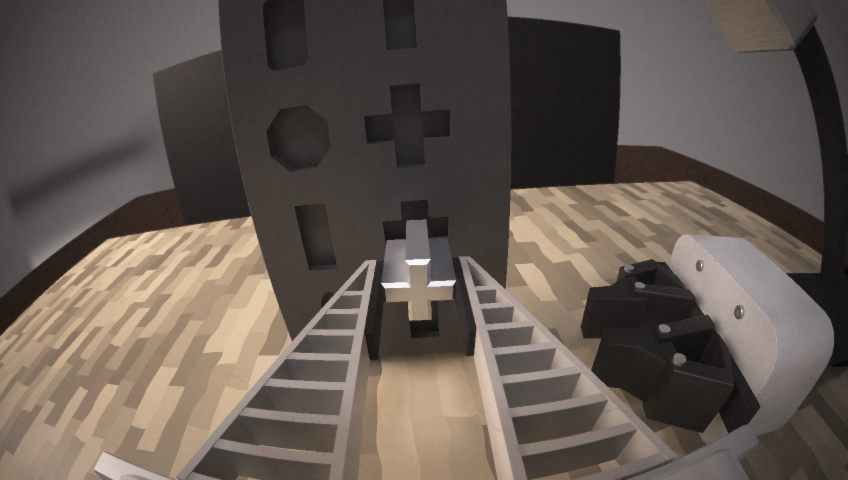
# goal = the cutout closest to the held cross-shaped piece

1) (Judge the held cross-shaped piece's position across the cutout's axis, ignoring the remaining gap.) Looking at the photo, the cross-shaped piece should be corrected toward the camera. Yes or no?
Yes

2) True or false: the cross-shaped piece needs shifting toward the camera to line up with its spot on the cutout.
True

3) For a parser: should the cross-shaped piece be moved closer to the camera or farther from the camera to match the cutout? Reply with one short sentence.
It should be moved closer to the camera.

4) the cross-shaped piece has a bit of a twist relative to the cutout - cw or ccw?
cw
